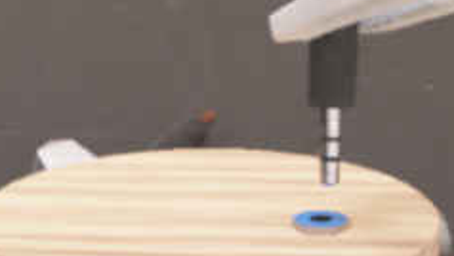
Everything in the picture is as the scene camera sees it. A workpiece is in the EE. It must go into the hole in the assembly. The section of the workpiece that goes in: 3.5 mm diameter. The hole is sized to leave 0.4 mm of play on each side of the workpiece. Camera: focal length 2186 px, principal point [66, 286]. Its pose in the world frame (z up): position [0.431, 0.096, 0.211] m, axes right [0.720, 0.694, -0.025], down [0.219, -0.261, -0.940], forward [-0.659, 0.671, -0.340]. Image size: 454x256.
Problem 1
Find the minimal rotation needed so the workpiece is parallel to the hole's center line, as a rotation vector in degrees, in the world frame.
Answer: [5, 3, 0]
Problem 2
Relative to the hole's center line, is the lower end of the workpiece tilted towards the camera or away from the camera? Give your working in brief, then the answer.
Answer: If it were straight, the workpiece would be seen about 73° from end-on
It's seen about 78° from end-on
Its tail end leans 78 - 73 = 5° away from the camera, so its lower end points towards the camera
Final answer: Towards
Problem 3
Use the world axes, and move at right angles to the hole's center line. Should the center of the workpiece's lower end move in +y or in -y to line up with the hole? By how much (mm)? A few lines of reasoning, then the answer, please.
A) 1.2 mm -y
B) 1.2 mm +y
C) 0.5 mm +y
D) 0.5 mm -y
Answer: Move right ≈ -1.3 mm, along [0.80, 0.61, 0.00]
Move away from the camera ≈ 2.5 mm, along [-0.61, 0.80, 0.00]
y: -1.3 × 0.61 + 2.5 × 0.8 = 1.2 mm
Final answer: B
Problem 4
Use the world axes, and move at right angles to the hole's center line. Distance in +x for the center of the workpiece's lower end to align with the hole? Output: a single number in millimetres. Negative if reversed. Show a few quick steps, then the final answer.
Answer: Move right ≈ -1.3 mm, along [0.80, 0.61, 0.00]
Move away from the camera ≈ 2.5 mm, along [-0.61, 0.80, 0.00]
x: -1.3 × 0.8 + 2.5 × -0.61 = -2.6 mm
Final answer: -2.6
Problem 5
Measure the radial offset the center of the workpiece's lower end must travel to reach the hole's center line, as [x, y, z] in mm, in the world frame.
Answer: [-2.6, 1.2, 0.0]
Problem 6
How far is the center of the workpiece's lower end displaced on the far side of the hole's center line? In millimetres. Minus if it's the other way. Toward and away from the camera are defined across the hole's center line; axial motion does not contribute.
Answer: -2.5
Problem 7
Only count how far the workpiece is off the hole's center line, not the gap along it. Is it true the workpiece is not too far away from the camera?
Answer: Yes
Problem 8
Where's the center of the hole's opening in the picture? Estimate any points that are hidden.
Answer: [320, 218]
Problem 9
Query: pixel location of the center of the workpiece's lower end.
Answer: [329, 184]
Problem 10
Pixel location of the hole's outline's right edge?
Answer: [333, 218]
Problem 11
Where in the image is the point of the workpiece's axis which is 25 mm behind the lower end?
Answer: [333, 40]
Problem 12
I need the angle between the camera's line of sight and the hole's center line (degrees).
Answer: 72 degrees
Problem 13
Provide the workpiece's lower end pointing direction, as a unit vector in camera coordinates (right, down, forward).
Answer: [0.00, 0.97, 0.25]
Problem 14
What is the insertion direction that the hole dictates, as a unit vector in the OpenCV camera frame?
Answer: [0.02, 0.94, 0.34]
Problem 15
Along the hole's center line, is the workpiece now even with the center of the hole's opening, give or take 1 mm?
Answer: No
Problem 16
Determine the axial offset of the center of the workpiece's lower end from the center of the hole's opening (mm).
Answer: 7.0 mm
